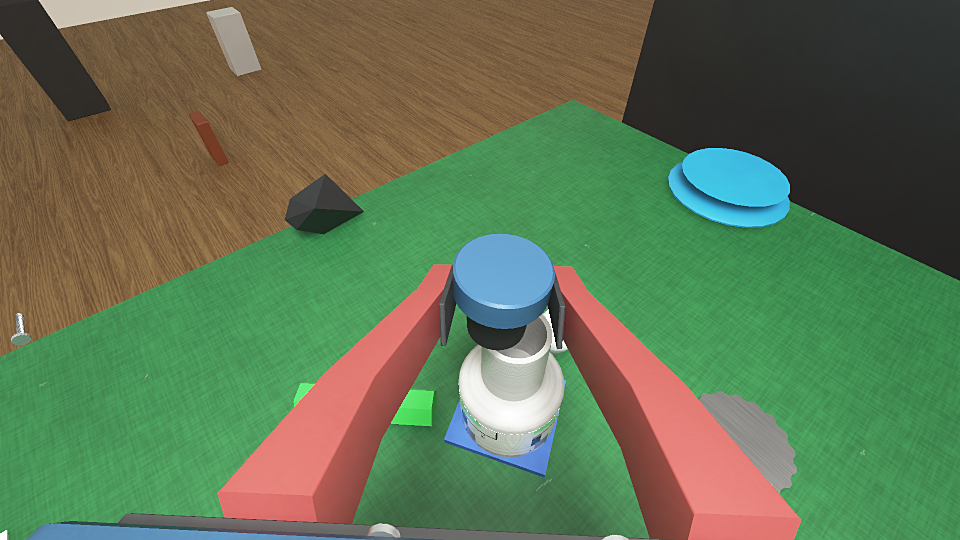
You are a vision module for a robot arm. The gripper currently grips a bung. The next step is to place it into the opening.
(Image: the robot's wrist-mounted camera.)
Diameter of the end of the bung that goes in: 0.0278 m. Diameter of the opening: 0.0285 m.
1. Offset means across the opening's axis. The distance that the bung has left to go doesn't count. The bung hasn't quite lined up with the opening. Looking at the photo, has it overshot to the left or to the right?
It has overshot to the left.
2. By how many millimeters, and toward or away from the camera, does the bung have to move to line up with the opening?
5.6 mm away from the camera.
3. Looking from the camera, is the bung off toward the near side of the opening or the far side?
Near side
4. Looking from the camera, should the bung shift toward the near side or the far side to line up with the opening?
Far side
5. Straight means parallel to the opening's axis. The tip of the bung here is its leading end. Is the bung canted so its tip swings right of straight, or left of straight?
Left
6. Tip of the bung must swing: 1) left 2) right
2
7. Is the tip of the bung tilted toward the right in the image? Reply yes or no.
no
